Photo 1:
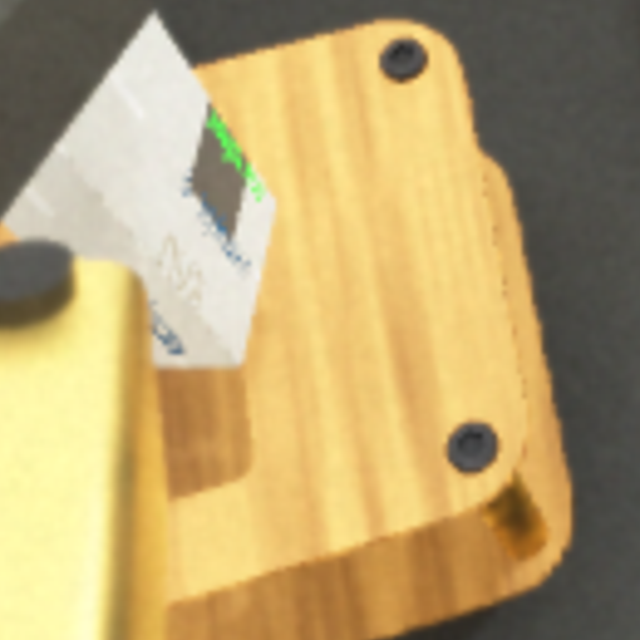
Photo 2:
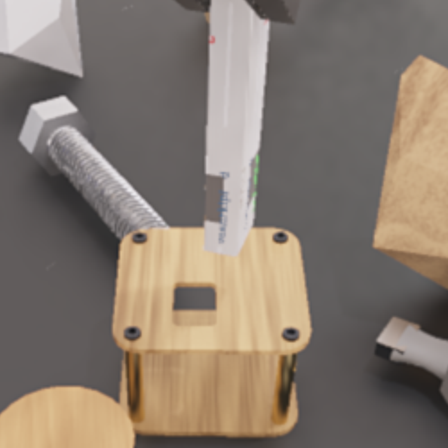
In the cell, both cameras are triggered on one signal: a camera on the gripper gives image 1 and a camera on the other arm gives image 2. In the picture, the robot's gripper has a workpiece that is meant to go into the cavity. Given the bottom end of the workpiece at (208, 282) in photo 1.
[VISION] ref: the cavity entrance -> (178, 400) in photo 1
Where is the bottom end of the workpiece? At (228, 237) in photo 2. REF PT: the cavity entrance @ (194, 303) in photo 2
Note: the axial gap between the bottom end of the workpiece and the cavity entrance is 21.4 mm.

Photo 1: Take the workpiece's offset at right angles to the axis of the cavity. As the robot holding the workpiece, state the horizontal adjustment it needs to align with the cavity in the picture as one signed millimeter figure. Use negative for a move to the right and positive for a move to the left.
+7.5 mm
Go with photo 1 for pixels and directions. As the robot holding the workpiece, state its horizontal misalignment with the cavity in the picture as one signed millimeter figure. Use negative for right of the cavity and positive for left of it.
-7.5 mm
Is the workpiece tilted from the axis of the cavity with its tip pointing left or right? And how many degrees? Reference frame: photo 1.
0°
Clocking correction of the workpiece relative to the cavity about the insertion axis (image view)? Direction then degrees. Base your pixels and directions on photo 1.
CCW 18 deg
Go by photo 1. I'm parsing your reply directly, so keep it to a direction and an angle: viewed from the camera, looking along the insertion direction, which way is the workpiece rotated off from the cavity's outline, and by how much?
clockwise 18°
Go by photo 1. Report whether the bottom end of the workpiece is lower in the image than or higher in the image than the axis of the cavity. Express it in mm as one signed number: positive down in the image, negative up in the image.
-4.2
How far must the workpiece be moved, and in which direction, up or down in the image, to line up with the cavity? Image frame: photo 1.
4.2 mm down
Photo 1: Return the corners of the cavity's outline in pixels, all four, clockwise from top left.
(101, 327), (234, 290), (256, 475), (118, 517)
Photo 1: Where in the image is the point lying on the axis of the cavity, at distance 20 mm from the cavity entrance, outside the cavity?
(113, 331)
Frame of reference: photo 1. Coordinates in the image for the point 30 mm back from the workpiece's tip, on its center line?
(103, 146)
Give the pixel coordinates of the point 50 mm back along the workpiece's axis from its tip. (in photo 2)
(239, 47)
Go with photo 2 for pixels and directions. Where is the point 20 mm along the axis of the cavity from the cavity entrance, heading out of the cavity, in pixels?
(195, 245)
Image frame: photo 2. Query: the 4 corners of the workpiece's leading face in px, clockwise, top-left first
(220, 217), (253, 223), (236, 257), (203, 251)
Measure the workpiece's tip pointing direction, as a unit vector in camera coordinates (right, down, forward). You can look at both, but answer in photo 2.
[0.04, 0.67, 0.74]
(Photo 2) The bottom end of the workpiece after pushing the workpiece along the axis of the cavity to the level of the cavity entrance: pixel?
(225, 300)
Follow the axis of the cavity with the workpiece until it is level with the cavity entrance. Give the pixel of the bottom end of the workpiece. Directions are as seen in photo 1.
(268, 359)
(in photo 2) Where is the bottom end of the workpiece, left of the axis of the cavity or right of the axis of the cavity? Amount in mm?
right, 8.5 mm
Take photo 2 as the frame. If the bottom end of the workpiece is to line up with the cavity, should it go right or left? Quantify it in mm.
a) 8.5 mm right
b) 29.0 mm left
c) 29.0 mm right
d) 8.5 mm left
d
